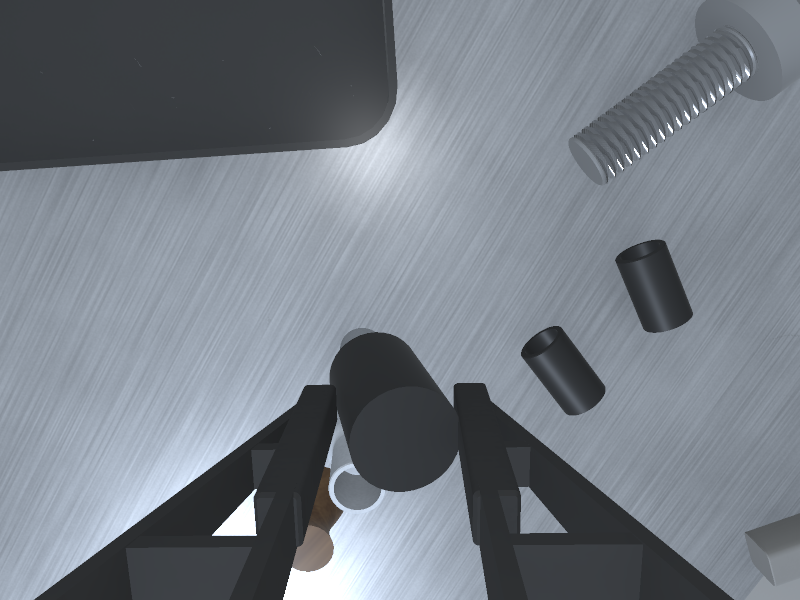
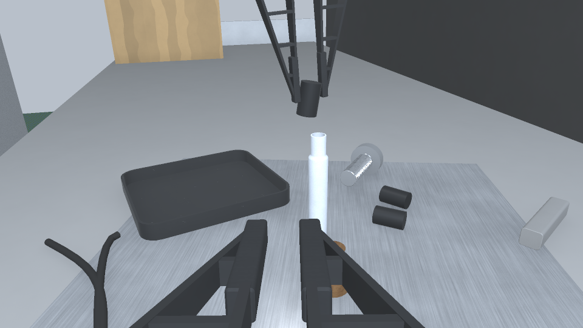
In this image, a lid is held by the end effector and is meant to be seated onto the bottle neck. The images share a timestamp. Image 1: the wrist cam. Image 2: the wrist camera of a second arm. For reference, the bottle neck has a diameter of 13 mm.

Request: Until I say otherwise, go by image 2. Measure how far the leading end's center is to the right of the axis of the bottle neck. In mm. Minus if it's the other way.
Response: -10.4

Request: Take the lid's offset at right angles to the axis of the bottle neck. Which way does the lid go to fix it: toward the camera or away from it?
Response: Toward the camera, 28.6 mm.

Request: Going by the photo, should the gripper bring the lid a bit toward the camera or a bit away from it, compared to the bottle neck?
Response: A bit toward the camera, 28.6 mm.
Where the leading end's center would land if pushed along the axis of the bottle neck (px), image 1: [374, 360]
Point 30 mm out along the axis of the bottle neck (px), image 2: [318, 99]
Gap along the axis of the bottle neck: 8.9 mm
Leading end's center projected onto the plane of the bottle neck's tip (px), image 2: [306, 124]
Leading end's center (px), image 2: [306, 114]
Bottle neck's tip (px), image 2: [318, 134]

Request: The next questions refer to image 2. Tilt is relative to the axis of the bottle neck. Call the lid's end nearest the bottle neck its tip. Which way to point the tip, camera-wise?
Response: Away from the camera.

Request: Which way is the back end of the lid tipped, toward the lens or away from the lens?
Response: Away from the lens
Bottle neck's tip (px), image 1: [357, 488]
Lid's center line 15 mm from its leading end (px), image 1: [389, 404]
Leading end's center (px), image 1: [374, 375]
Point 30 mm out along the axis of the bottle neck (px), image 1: [354, 575]

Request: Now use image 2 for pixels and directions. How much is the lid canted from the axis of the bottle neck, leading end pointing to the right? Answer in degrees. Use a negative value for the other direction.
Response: -9

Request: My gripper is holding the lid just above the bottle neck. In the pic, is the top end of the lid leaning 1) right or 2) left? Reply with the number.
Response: 1
